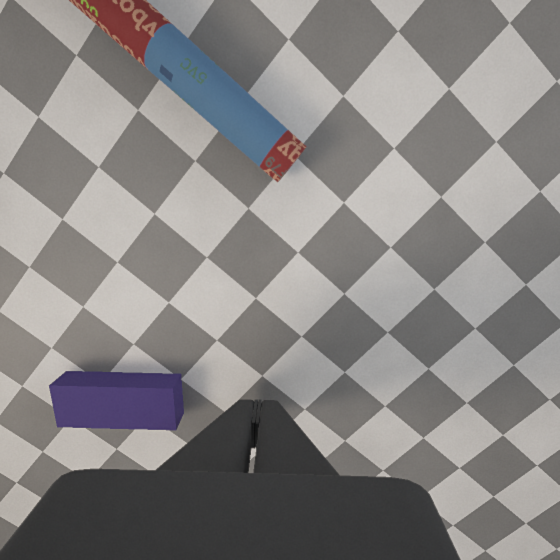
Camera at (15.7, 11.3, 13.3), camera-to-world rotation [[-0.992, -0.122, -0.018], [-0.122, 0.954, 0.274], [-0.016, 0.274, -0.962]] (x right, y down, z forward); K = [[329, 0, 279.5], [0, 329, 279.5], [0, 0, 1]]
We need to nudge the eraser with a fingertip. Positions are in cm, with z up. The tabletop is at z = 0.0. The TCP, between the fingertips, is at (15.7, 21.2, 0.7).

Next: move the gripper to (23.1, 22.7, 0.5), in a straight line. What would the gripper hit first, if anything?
The eraser

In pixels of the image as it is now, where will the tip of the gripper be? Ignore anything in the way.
(97, 419)
